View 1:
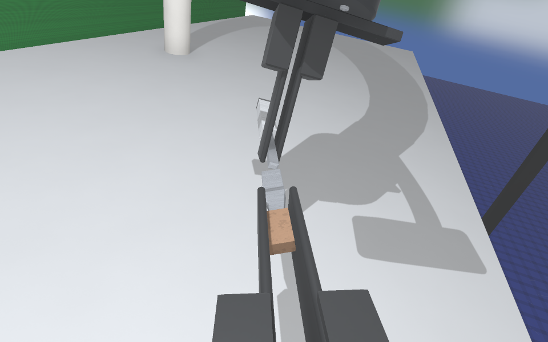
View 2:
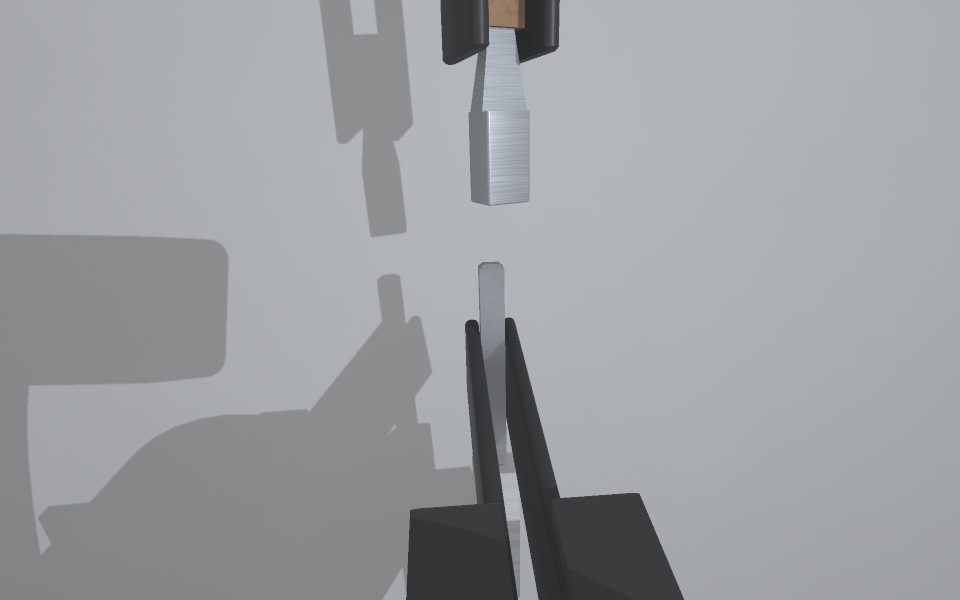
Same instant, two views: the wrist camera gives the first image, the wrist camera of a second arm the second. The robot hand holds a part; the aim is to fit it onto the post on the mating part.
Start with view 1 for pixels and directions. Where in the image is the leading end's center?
(271, 176)

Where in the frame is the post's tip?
(273, 167)

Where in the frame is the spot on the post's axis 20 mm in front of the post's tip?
(276, 184)

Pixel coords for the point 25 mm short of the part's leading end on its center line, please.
(275, 202)

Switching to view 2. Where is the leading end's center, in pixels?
(499, 201)

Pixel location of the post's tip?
(490, 262)

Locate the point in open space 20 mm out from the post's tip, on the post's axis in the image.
(489, 172)

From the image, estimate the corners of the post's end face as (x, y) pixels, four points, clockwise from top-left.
(482, 262), (498, 261), (499, 263), (483, 264)

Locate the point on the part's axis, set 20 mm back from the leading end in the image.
(498, 104)

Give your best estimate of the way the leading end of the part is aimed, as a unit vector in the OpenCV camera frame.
[0.03, 0.95, 0.32]

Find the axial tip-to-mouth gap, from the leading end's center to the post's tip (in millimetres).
13.8

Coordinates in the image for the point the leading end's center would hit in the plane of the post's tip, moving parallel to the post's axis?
(500, 263)

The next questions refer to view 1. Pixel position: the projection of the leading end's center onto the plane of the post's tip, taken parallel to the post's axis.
(270, 165)

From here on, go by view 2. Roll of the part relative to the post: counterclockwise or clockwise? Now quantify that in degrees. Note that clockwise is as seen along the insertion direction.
24° counterclockwise

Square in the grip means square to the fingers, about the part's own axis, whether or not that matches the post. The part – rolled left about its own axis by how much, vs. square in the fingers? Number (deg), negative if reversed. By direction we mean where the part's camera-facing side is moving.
-9

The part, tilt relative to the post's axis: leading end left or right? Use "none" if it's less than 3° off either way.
none

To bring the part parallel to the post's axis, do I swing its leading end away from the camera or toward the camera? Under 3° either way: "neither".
neither
